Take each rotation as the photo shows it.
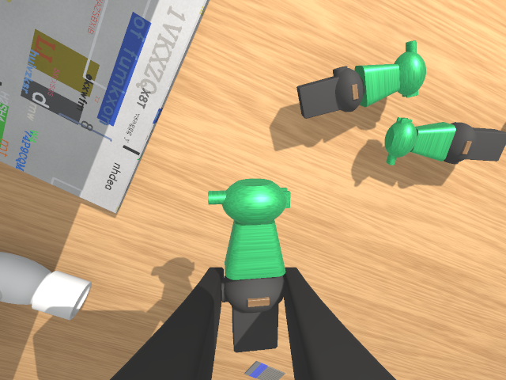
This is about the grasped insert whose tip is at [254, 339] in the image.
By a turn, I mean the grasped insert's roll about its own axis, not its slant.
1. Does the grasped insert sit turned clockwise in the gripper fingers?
no
